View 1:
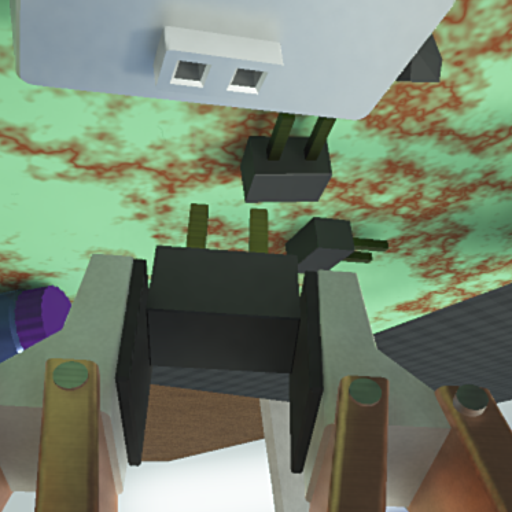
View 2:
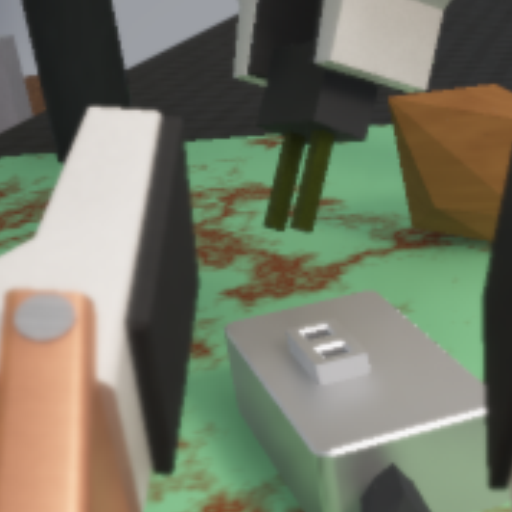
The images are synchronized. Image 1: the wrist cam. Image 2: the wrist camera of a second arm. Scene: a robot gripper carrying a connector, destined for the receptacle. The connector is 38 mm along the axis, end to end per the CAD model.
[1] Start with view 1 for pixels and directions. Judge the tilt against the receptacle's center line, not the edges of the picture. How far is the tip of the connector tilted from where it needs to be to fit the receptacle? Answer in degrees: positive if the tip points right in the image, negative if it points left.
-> +5.7°
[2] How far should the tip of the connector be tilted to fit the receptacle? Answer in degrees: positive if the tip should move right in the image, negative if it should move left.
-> -5.7°
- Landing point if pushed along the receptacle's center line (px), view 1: [213, 93]
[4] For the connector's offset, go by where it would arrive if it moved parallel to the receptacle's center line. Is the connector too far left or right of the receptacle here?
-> left
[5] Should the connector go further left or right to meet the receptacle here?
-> right
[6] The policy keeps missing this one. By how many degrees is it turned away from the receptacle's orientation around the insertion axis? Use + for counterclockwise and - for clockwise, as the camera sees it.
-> 12.6°
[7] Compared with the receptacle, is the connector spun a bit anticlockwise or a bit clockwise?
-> anticlockwise
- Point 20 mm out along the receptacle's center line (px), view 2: [313, 256]
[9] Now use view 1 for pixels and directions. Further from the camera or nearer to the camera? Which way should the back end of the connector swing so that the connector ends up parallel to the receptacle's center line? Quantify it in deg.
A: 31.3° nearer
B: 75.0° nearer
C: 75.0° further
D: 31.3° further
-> D
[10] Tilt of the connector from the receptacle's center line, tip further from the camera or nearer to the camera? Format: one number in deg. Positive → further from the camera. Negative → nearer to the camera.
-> 31.3
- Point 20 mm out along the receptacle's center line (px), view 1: [231, 169]
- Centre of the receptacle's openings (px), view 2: [325, 340]
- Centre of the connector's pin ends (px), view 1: [229, 213]
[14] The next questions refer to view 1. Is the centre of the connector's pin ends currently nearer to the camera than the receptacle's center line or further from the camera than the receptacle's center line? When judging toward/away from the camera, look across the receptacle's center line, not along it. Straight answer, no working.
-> Further
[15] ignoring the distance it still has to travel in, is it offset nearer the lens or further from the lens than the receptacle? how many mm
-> further from the lens, 4.6 mm
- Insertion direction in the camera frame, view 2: [0.09, 0.89, 0.45]
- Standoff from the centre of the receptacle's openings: 27.0 mm
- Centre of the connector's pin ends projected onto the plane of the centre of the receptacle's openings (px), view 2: [304, 345]
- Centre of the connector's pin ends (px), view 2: [287, 229]
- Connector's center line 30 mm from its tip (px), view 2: [319, 92]
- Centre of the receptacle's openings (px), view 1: [219, 77]
